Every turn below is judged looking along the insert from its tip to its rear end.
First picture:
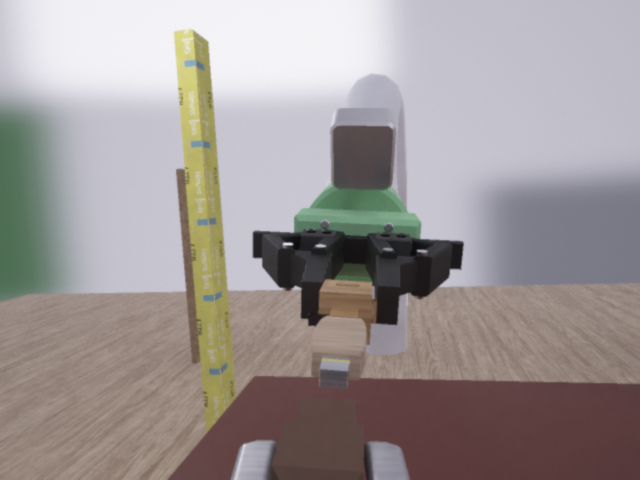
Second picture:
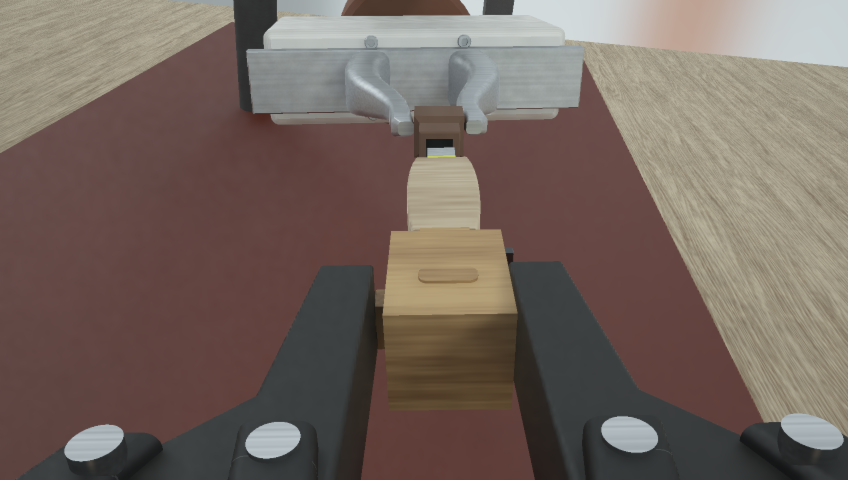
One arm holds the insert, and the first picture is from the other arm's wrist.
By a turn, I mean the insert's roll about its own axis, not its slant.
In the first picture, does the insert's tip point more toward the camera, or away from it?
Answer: toward
